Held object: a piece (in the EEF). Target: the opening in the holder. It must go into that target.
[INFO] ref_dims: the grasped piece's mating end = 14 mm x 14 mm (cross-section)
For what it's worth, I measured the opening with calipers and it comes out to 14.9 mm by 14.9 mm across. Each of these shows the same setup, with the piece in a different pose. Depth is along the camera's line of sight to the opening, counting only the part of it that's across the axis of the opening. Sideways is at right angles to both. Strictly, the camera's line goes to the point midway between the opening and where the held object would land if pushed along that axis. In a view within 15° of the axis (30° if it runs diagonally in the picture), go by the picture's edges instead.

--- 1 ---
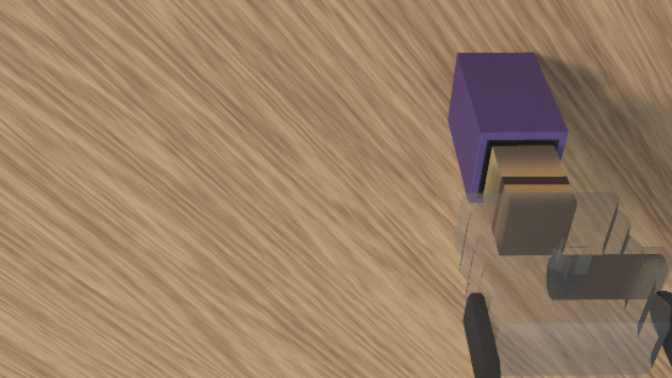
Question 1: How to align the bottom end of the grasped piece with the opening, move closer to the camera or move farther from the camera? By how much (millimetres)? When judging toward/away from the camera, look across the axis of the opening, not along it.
0.0 mm
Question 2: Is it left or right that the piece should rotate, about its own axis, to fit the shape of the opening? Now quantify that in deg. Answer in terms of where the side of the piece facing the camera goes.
0°
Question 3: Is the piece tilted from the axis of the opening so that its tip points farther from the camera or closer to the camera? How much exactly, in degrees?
0°
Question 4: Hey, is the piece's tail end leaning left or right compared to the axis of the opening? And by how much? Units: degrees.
0°
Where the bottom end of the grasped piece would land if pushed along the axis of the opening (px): (516, 169)

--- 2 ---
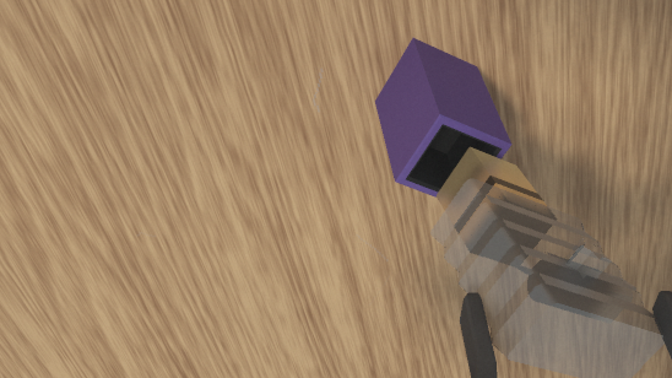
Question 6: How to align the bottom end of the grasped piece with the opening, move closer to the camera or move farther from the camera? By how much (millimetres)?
4.3 mm closer
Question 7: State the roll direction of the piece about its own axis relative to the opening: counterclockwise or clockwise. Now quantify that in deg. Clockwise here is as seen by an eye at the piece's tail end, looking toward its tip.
2° clockwise
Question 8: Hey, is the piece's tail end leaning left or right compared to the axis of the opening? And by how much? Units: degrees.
9° right
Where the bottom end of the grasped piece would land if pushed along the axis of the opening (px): (472, 172)
